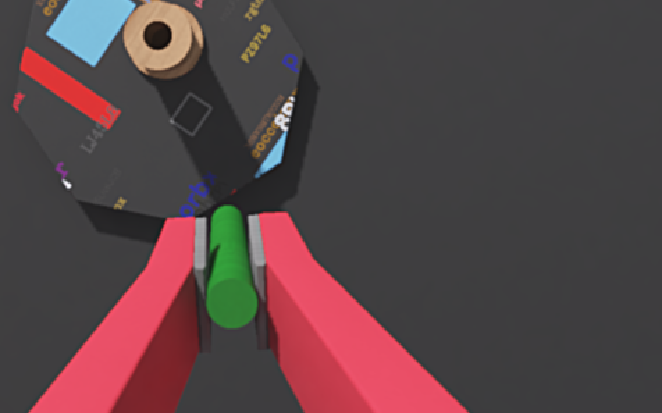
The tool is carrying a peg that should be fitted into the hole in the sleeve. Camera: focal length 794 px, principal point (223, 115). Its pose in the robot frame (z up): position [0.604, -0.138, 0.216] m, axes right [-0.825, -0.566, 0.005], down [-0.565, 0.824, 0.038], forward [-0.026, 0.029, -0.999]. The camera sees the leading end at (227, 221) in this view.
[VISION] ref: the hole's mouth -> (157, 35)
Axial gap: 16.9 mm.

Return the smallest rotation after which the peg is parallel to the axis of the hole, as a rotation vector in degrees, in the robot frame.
[0, 0, 0]
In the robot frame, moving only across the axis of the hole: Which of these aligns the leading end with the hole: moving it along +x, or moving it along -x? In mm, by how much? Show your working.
Move right ≈ -15.8 mm, along [-0.82, -0.57, 0.00]
Move toward the bottom of the picture ≈ -39.9 mm, along [-0.57, 0.82, 0.00]
x: -15.8 × -0.82 + -39.9 × -0.57 = 35.7 mm
So: +x, 35.7 mm
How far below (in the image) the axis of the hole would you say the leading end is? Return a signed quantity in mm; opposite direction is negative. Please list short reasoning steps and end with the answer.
Leading end at (227, 221), hole at (157, 35)
Gap along the axis ≈ 16.9 mm
Pushed straight in, it lands at (226, 208)
Its miss has a component of 173.4 px toward the bottom of the picture
Scale that way ≈ 4.34 px/mm
Offset = 173.4 / 4.34 = 40.0 mm
So: 40.0
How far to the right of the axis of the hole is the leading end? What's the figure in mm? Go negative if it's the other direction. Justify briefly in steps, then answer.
Leading end at (227, 221), hole at (157, 35)
Gap along the axis ≈ 16.9 mm
Pushed straight in, it lands at (226, 208)
Its miss has a component of 68.9 px right
Scale that way ≈ 4.35 px/mm
Offset = 68.9 / 4.35 = 15.8 mm
So: 15.8
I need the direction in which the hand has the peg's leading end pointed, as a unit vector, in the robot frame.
[0.00, 0.00, -1.00]
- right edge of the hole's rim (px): (172, 35)
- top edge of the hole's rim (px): (157, 20)
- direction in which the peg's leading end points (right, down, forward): [0.00, -0.04, 1.00]
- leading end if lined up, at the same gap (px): (151, 30)
